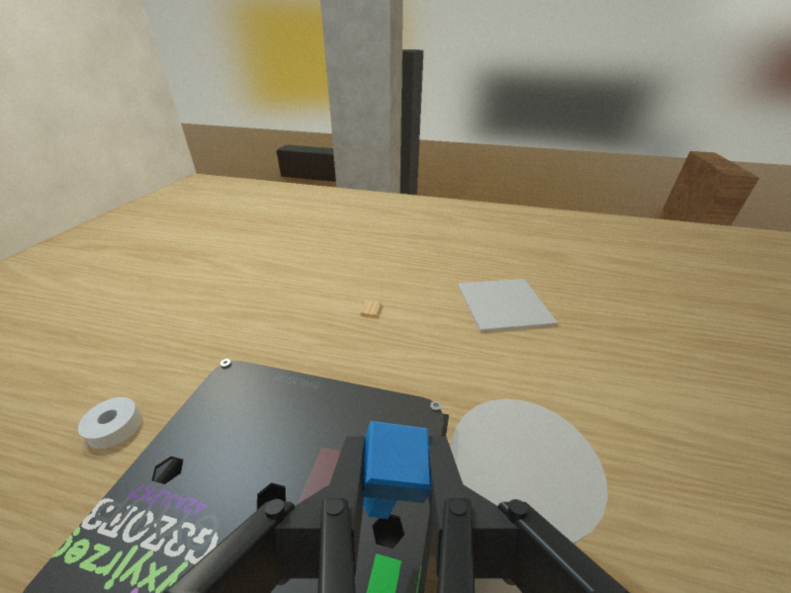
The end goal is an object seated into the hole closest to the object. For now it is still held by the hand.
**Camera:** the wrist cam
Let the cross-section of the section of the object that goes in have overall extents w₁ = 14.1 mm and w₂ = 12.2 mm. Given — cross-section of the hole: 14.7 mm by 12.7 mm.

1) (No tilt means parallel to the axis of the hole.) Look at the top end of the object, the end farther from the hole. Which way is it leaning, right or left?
Right

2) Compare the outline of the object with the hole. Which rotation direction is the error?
Counterclockwise

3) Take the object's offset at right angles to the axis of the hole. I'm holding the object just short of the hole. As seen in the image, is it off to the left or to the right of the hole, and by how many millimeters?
To the left, 3.6 mm

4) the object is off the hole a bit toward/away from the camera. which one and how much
toward, 2.1 mm

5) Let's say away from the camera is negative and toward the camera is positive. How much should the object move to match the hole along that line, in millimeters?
-2.1 mm

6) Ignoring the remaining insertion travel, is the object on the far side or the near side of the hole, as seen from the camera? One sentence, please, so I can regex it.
It is on the near side.

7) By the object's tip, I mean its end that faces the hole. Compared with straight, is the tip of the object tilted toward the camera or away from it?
The tip is tilted 3° away from the camera.

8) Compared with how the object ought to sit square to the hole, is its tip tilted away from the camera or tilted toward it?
Away from the camera
